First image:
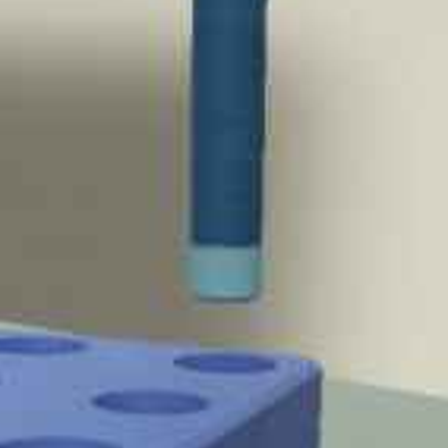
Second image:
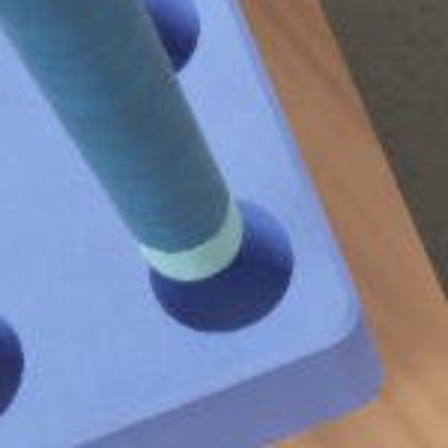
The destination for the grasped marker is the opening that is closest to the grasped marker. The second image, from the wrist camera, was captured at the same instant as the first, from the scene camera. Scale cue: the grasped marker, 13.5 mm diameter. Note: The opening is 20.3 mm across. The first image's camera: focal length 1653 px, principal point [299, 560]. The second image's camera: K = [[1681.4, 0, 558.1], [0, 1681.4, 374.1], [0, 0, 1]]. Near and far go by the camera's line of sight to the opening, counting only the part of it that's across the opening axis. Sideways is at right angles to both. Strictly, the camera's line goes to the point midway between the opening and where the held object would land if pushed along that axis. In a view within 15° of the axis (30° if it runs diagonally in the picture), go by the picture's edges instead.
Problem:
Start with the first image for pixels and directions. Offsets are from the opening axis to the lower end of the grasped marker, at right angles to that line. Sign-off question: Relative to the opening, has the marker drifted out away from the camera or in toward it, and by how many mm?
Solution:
In toward the camera, 1 mm
